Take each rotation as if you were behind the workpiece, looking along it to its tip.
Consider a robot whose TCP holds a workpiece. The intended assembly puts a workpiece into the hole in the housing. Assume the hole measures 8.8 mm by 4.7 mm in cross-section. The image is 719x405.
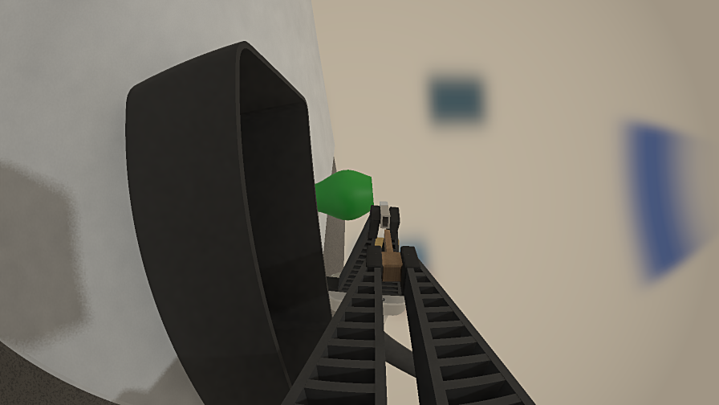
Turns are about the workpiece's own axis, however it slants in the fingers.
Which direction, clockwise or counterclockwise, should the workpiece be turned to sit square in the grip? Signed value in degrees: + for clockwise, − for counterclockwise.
0
